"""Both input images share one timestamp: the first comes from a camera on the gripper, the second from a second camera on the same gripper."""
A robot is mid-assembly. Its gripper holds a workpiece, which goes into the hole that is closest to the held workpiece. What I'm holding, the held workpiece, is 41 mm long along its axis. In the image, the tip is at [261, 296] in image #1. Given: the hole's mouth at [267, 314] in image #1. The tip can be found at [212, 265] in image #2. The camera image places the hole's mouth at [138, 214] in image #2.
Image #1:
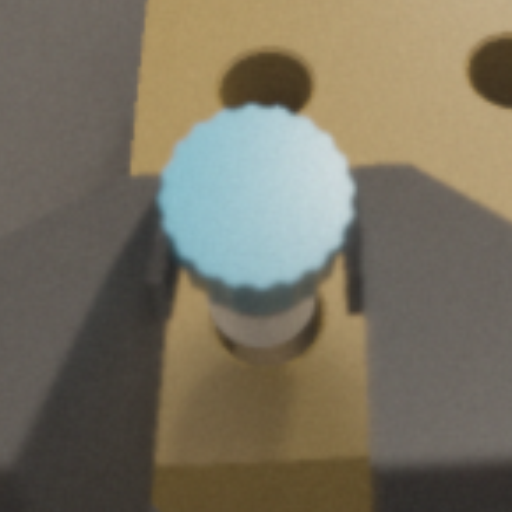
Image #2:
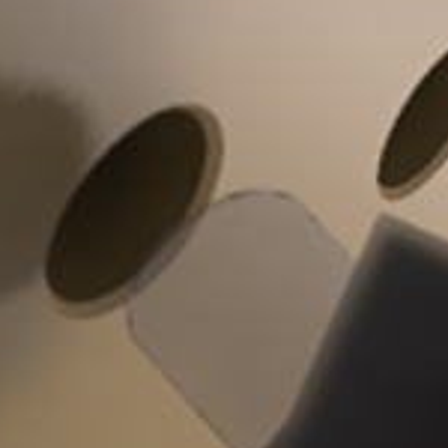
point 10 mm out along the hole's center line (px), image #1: [258, 282]
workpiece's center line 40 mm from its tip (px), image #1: [256, 195]
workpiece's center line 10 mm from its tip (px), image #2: [308, 369]
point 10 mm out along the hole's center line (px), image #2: [259, 298]
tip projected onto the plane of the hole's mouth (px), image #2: [137, 213]
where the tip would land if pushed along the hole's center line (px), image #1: [266, 315]
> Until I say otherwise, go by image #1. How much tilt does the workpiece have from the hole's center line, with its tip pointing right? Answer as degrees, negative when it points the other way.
-3
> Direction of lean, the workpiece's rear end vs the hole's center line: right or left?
right
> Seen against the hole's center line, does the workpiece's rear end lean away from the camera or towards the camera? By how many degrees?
towards, 13 deg
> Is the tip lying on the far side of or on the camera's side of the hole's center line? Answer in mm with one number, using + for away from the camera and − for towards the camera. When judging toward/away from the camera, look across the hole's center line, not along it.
0
